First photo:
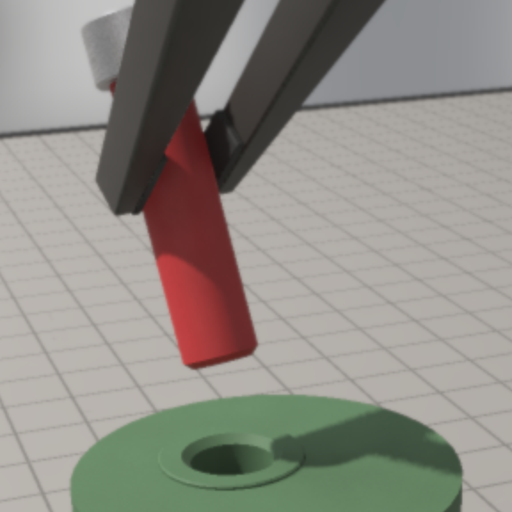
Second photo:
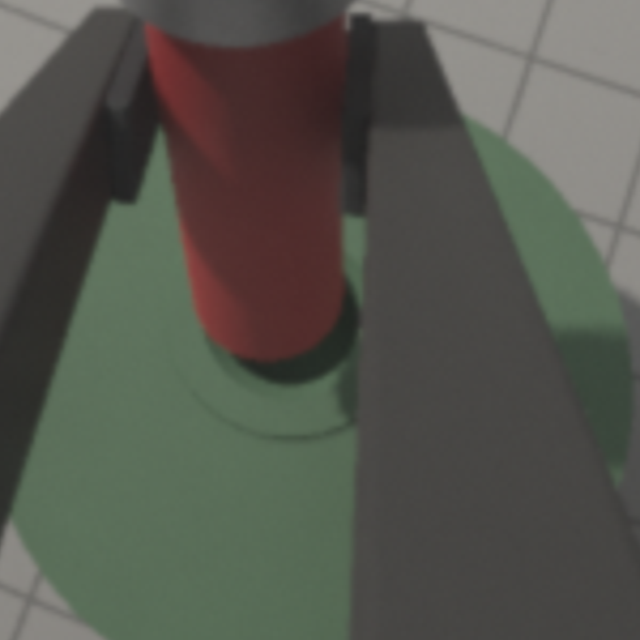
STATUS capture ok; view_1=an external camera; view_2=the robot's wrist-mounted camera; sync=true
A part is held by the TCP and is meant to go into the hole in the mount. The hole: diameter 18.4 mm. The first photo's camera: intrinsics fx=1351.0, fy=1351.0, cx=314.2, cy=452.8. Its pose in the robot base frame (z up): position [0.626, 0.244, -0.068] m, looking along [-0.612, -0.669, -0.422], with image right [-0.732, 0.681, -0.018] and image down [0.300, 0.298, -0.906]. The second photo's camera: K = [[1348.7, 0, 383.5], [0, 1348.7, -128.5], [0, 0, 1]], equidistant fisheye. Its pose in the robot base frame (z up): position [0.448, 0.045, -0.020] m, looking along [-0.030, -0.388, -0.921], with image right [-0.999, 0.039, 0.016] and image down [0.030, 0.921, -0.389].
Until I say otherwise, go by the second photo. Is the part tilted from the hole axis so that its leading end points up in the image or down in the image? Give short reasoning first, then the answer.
Leading end at [268, 299]
50 mm back along its center line: [247, 24]
If it were straight, that would be at [224, 245]
The difference has a component of 231.3 px up in the image
At about 12.39 px/mm, that's 231.3 / 12.39 = 18.7 mm
Its upper end leans asin(18.7 / 50) = 22° that way, so its leading end points down in the image
=> Down
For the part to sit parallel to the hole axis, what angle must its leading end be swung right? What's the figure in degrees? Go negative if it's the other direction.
+1
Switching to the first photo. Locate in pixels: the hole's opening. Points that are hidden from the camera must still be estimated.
[231, 453]
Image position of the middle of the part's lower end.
[222, 362]
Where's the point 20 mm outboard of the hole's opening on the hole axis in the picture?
[227, 368]
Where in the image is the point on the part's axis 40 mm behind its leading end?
[174, 176]
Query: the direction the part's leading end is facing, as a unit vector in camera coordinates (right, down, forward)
[0.25, 0.96, 0.12]
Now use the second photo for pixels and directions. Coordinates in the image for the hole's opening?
[288, 314]
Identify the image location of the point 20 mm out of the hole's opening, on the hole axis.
[279, 301]
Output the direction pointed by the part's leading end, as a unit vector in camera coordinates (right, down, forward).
[-0.03, 0.70, 0.71]
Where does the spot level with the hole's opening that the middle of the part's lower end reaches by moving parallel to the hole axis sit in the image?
[279, 313]
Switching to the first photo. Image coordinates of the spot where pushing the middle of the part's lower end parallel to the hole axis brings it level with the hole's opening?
[227, 454]
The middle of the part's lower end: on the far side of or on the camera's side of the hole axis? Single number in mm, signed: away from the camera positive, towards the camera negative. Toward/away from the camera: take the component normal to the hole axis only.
-0.6
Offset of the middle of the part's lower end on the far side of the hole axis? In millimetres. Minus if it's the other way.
-0.6
